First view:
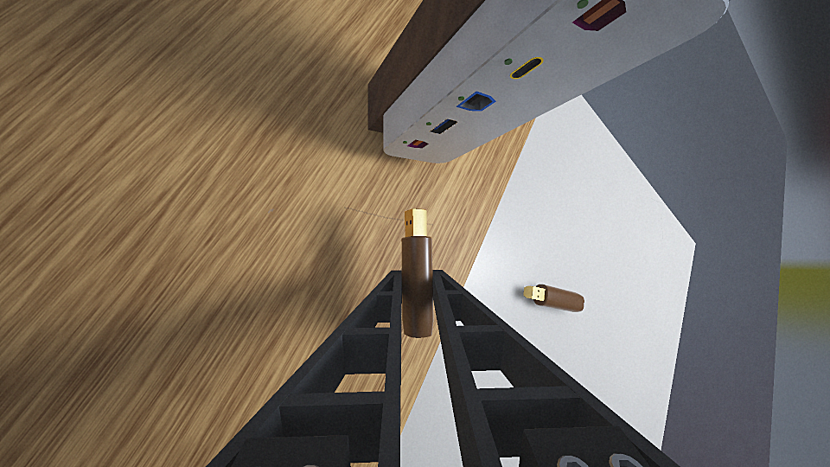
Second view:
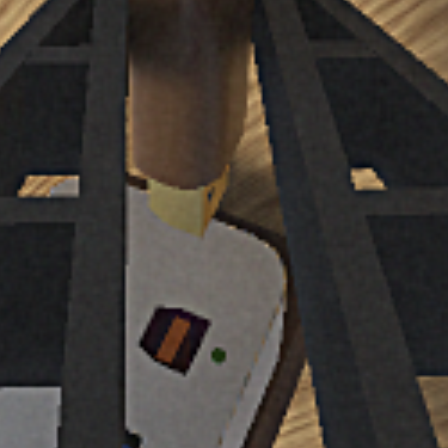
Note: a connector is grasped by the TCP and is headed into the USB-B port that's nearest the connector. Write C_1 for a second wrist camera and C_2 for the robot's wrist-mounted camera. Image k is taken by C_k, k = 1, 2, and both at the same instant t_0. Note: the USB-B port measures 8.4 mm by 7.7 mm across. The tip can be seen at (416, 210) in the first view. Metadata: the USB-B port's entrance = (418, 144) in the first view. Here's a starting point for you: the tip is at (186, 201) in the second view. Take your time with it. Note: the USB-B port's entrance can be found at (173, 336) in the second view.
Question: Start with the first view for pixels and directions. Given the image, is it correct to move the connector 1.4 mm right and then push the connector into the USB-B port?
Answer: Yes. It's already straight, so go ahead.
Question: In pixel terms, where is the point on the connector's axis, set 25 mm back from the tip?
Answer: (416, 267)
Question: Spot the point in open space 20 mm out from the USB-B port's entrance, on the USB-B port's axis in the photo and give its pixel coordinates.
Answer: (418, 188)
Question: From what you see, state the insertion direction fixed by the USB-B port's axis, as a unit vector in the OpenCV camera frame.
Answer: [-0.01, -1.00, 0.09]
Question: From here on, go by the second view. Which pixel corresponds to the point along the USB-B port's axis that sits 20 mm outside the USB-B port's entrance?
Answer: (174, 250)
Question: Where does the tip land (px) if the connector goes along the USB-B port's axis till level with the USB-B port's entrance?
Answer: (183, 335)
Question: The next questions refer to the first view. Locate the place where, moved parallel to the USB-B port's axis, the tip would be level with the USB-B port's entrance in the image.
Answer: (415, 144)
